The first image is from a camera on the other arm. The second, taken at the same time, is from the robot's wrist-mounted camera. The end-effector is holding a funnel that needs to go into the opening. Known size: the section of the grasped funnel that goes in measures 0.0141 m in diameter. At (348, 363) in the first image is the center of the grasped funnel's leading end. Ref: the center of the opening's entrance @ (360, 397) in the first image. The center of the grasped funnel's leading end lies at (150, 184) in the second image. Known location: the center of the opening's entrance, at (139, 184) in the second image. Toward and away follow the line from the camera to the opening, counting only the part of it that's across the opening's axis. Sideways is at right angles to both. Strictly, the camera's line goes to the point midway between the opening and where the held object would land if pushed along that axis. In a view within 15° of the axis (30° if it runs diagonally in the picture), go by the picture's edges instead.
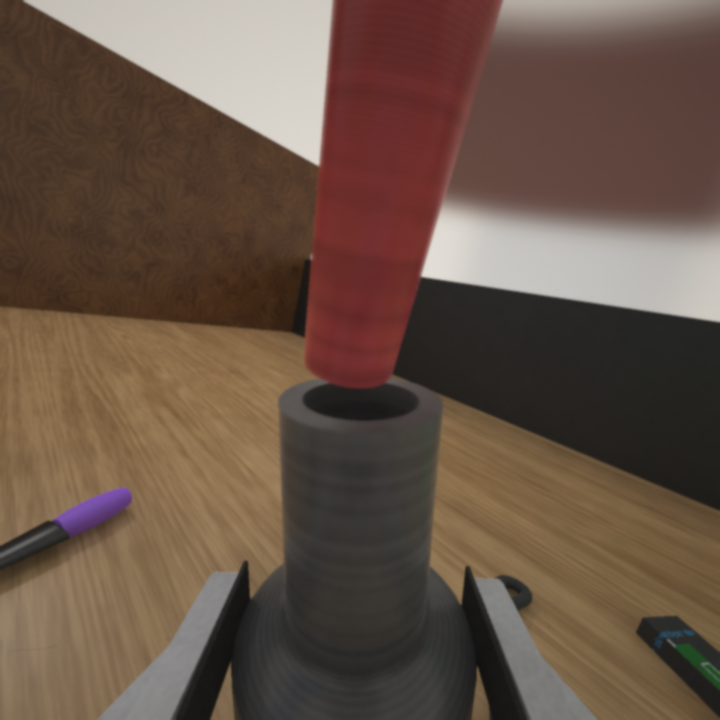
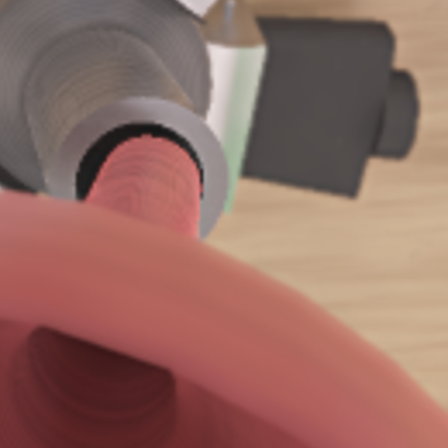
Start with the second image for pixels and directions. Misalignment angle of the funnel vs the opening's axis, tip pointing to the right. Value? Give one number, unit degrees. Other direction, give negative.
14
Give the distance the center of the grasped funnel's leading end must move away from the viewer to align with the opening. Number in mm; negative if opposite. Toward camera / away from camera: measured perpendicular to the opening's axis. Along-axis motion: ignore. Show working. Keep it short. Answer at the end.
The second image: tip at (150, 184), opening at (139, 184)
The first image: tip at (348, 363), opening at (360, 397)
Let g be the gap along the axis, d the offset away from the second image's camera, and s the offset to the right in the second image
s ≈ 1.1 mm
In the second image it looks 0.5 mm out along the axis: 0.41 g + 0.91 d - 0.01 s = 0.5
In the first image it looks 4.3 mm out along the axis: 0.94 g + 0.31 d + 0.14 s = 4.3
Solving: g = 5.0 mm, d = -1.7 mm
=> 1.7
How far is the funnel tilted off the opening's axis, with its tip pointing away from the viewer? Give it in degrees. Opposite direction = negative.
9
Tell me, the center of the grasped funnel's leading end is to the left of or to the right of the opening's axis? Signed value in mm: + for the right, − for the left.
1.1
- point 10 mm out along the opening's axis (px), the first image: (362, 322)
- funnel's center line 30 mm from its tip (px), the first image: (405, 61)
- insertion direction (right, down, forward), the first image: [-0.02, 0.97, 0.23]
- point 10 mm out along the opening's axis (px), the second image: (156, 219)
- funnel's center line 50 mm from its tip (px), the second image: (84, 423)
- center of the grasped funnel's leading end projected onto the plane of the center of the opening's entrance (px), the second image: (142, 169)
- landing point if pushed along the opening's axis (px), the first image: (347, 399)
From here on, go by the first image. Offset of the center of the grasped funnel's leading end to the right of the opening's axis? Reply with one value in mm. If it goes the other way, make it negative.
-1.7
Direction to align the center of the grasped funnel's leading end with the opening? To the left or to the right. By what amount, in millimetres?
right, 1.7 mm
